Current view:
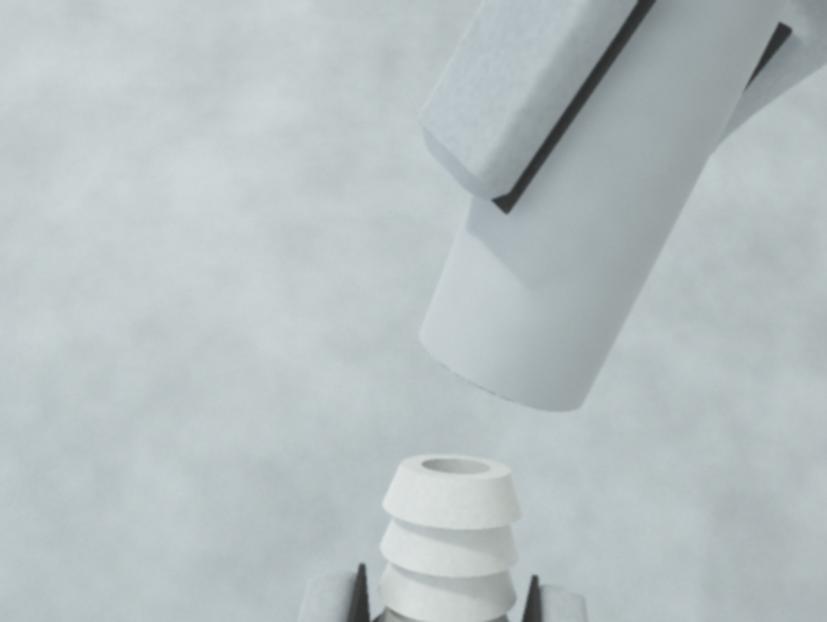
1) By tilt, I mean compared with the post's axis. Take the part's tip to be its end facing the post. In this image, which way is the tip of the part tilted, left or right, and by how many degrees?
Left, 18 degrees

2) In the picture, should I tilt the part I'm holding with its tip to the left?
No

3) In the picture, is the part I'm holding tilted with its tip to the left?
Yes

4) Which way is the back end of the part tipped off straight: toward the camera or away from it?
The back end is tipped toward the camera.

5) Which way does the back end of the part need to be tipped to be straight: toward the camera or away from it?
The back end needs to be tipped away from the camera.

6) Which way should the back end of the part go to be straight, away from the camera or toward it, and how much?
Away from the camera, 16 degrees.

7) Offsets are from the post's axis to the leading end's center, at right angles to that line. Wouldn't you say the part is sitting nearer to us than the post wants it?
No

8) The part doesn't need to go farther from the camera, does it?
No, it doesn't.

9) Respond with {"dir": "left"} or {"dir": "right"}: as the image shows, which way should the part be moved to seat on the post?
{"dir": "left"}

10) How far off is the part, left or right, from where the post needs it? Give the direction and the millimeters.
4.7 mm right
